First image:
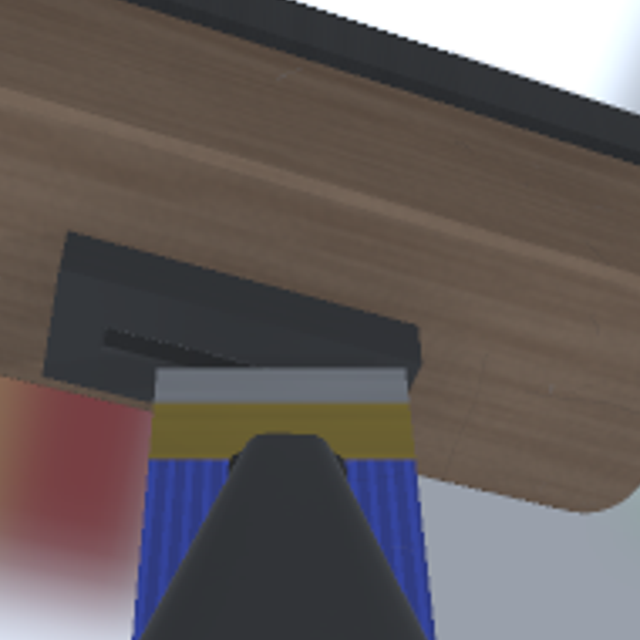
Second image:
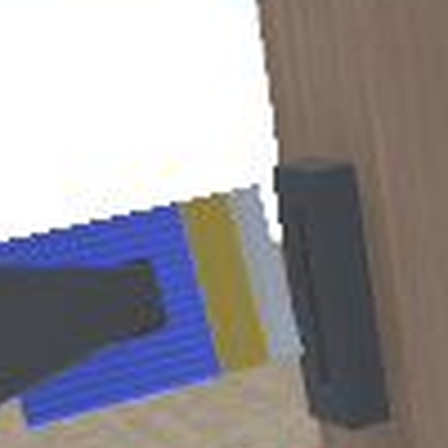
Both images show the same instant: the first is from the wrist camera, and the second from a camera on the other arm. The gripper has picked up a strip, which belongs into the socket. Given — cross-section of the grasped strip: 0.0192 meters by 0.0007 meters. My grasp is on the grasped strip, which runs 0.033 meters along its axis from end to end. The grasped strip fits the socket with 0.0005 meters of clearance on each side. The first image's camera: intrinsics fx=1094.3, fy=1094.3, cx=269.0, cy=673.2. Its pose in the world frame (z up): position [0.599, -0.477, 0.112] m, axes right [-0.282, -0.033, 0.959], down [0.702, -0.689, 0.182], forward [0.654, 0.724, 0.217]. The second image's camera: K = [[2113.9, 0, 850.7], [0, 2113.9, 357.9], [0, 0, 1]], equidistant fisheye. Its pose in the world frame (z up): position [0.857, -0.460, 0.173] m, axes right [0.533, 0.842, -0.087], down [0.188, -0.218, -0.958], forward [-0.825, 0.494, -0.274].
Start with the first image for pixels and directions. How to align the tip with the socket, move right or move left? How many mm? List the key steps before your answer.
Tip at [281, 372], socket at [230, 370]
Gap along the axis ≈ 2.0 mm
Pushed straight in, it lands at [281, 356]
Its miss has a component of 50.5 px right
Scale that way ≈ 12.65 px/mm
Offset = 50.5 / 12.65 = 4.0 mm
Answer: 4.0 mm left

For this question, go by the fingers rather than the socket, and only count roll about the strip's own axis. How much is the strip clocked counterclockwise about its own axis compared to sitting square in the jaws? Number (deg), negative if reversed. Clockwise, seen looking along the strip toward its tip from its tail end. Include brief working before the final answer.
Across its tip, its midline runs from [159, 372] to [403, 372]
Square in the fingers, that would run from [159, 372] to [403, 372]
So it's rolled about 0°
Answer: 0

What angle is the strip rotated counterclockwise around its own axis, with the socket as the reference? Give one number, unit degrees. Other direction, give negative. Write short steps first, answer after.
Across its tip, its midline runs from [159, 372] to [403, 372]
Matched to the socket, that would run from [161, 343] to [395, 399]
So it's rolled about 16° counterclockwise
Answer: +16

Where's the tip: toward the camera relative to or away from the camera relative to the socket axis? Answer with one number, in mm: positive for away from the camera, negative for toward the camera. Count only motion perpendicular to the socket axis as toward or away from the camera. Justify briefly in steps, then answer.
The first image: tip at [281, 372], socket at [230, 370]
The second image: tip at [279, 268], socket at [310, 298]
Let g be the gap along the axis, d the offset away from the first image's camera, and s the offset to the right in the first image
s ≈ 4.0 mm
In the first image it looks -0.2 mm out along the axis: 0.62 g + 0.79 d - 0.03 s = -0.2
In the second image it looks 2.5 mm out along the axis: 0.9 g - 0.43 d = 2.5
Solving: g = 2.0 mm, d = -1.7 mm
Answer: -1.7
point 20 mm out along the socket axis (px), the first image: [218, 556]
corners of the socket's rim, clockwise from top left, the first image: [106, 330], [353, 392], [346, 408], [103, 347]
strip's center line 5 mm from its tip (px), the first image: [281, 415]
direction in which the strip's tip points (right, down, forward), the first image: [0.00, -0.81, 0.59]
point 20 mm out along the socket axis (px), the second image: [146, 343]
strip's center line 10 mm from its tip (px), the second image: [198, 288]
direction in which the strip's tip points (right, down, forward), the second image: [0.73, -0.23, 0.64]
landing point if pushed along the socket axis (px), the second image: [295, 264]

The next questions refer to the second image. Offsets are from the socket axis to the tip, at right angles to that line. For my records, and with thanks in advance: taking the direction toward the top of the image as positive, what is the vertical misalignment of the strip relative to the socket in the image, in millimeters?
+4.0 mm

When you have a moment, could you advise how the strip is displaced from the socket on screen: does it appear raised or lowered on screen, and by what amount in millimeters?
Raised, 4.0 mm
